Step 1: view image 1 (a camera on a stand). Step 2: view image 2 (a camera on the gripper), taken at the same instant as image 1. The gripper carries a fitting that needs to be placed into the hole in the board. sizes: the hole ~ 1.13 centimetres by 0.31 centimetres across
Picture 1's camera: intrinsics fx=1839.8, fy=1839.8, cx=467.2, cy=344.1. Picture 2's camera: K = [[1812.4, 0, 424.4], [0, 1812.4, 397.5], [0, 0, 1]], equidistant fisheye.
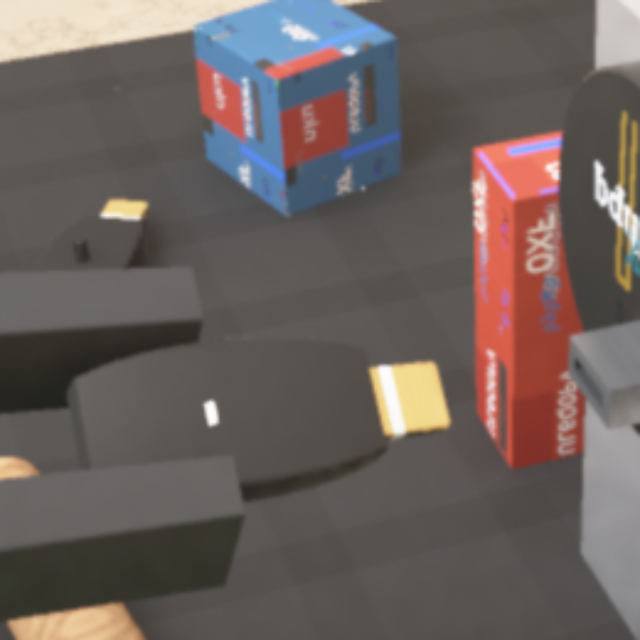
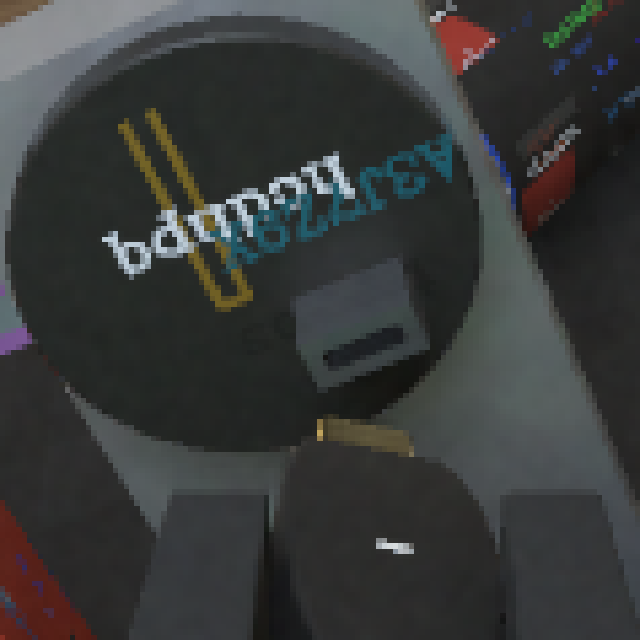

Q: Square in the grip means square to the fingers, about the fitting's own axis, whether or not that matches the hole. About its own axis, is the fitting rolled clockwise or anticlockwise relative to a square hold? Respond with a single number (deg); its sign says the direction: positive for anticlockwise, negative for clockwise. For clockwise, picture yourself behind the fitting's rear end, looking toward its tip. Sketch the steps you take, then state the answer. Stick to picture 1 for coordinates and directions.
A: Across its tip, its midline runs from [431, 365] to [447, 428]
Square in the fingers, that would run from [429, 368] to [449, 425]
So it's rolled about 13° clockwise
Answer: -13
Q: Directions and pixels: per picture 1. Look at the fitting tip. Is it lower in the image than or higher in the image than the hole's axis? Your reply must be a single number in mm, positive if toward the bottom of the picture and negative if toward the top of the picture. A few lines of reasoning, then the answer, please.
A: Tip at [439, 396], hole at [588, 382]
Gap along the axis ≈ 25.0 mm
Pushed straight in, it lands at [588, 361]
Its miss has a component of 20.3 px toward the top of the picture
Scale that way ≈ 6.32 px/mm
Offset = 20.3 / 6.32 = 3.2 mm
Answer: -3.2
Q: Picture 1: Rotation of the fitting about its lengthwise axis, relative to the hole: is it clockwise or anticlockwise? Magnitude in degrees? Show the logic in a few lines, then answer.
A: Across its tip, its midline runs from [431, 365] to [447, 428]
Matched to the hole, that would run from [426, 378] to [452, 415]
So it's rolled about 37° clockwise
Answer: Clockwise, 37°
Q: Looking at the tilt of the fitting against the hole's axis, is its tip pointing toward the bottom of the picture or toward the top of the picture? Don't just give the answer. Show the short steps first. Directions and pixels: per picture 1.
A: Tip at [439, 396]
50 mm back along its center line: [120, 434]
If it were straight, that would be at [118, 471]
The difference has a component of 35.4 px toward the top of the picture
At about 6.91 px/mm, that's 35.4 / 6.91 = 5.1 mm
Its rear end leans asin(5.1 / 50) = 6° that way, so its tip points toward the bottom of the picture
Answer: Down
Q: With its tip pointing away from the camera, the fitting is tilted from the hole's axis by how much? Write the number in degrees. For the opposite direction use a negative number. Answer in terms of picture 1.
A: +8
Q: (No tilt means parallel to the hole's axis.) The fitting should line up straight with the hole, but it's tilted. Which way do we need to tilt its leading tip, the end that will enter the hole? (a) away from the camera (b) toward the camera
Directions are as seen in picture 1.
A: b
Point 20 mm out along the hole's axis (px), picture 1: [471, 410]
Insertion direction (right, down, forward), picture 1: [0.94, -0.21, 0.28]
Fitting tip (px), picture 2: [364, 434]
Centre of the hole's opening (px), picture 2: [364, 347]
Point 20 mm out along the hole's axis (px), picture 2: [376, 433]
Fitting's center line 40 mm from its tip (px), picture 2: [385, 601]
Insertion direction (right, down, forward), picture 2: [-0.10, -0.55, 0.83]
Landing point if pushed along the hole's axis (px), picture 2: [350, 326]
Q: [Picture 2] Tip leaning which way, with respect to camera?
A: Away from the camera.
